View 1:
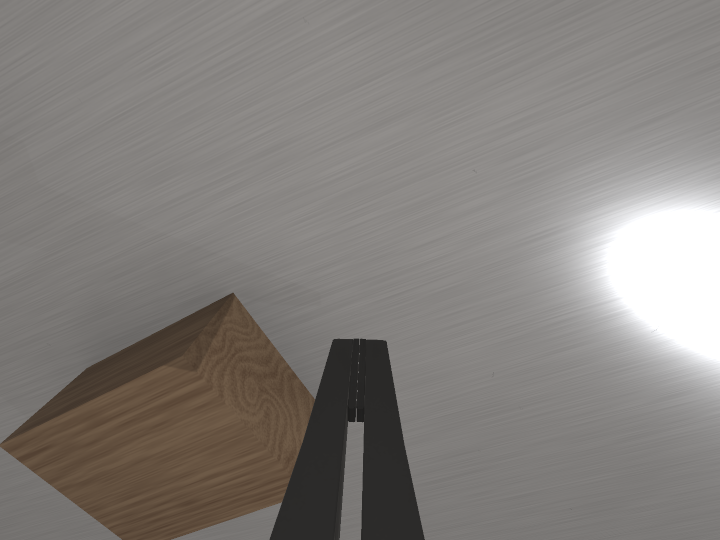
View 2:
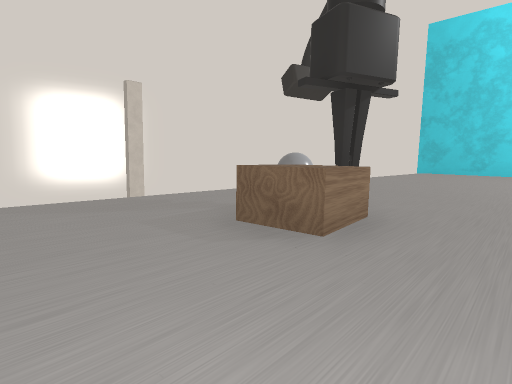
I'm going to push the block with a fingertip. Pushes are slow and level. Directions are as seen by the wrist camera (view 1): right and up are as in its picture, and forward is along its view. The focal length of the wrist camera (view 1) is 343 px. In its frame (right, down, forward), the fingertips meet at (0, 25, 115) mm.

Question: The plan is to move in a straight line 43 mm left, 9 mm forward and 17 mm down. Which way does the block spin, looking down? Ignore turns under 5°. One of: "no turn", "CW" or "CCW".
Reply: no turn
